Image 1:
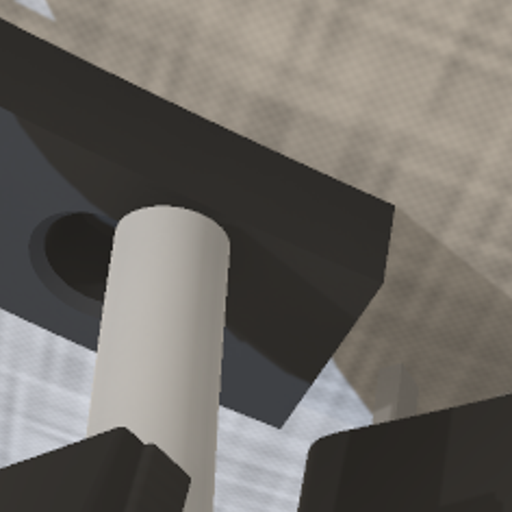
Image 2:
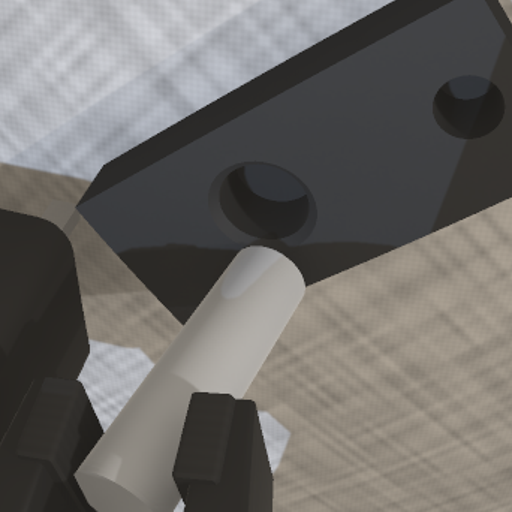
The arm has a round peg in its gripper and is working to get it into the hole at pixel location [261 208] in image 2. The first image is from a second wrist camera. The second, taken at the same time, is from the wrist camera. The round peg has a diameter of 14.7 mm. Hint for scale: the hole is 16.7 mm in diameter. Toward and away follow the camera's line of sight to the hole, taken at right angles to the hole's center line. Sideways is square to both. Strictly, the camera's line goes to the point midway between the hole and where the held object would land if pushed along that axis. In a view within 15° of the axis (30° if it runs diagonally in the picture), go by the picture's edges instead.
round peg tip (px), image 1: (172, 242)
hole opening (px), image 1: (97, 268)
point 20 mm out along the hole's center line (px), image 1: (51, 380)
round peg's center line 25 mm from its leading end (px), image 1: (153, 420)
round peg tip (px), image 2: (268, 277)
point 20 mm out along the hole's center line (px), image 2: (237, 282)
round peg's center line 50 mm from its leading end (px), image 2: (132, 481)
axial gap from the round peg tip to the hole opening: 2 mm
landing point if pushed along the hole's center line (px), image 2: (270, 271)
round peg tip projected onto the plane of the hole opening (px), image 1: (176, 232)

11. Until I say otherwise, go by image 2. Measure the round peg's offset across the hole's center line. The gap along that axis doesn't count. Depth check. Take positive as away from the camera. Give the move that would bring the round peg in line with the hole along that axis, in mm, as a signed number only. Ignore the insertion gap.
-14

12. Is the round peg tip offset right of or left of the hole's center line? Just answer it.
right

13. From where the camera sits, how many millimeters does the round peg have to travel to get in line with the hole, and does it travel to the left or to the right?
5 mm, to the left

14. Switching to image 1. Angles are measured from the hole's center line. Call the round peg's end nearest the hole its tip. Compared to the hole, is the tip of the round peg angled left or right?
Left.

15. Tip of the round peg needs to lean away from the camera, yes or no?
Yes

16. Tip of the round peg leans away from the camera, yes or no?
No
